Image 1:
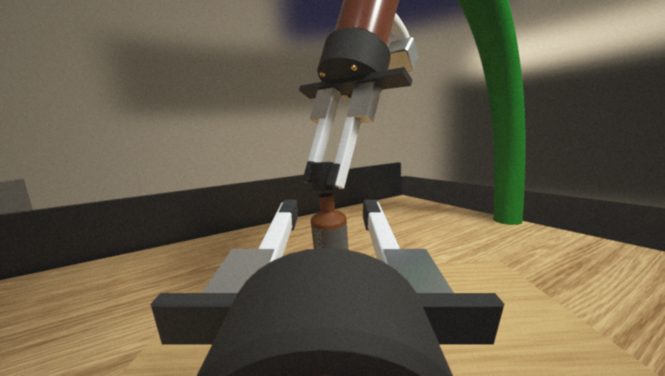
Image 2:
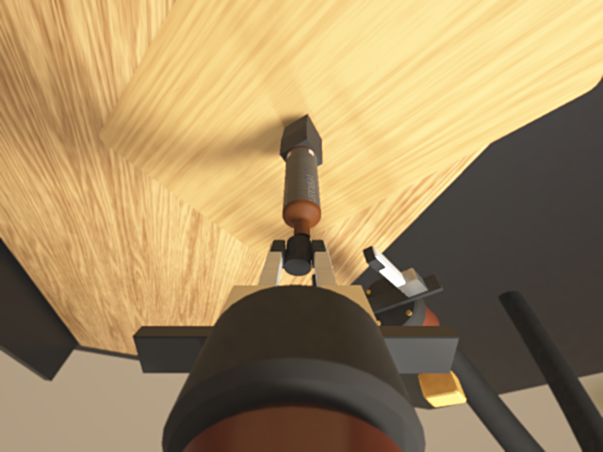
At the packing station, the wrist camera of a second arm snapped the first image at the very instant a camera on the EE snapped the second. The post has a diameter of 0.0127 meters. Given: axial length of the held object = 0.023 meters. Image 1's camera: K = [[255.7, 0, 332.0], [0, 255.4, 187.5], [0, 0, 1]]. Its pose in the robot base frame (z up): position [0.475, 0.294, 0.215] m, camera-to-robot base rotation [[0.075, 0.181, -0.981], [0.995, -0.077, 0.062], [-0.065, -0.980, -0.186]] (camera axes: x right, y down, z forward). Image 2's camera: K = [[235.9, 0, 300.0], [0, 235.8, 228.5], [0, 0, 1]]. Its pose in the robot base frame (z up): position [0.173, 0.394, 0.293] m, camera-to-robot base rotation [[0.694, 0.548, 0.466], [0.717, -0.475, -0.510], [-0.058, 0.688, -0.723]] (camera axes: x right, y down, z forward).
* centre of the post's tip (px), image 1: (326,194)
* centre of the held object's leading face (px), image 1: (323,189)
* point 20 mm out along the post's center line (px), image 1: (324,172)
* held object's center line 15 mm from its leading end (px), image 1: (322,171)
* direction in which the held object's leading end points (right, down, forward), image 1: [0.04, 0.98, 0.18]
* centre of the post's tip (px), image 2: (301,237)
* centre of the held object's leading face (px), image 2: (299,243)
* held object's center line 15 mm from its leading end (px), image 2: (298,259)
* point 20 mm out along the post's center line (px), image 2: (302,260)
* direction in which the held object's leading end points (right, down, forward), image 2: [0.04, -0.67, 0.74]
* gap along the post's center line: 5.2 mm
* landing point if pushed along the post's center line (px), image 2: (299,238)
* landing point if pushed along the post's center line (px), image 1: (323,194)

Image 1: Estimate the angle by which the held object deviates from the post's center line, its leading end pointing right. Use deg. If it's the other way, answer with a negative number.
-3

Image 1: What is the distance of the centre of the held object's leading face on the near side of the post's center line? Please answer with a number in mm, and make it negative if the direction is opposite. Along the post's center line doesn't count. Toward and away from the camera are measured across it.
-0.9

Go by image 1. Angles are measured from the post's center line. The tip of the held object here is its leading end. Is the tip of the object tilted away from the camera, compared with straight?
No

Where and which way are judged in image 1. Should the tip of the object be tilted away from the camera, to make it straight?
Yes
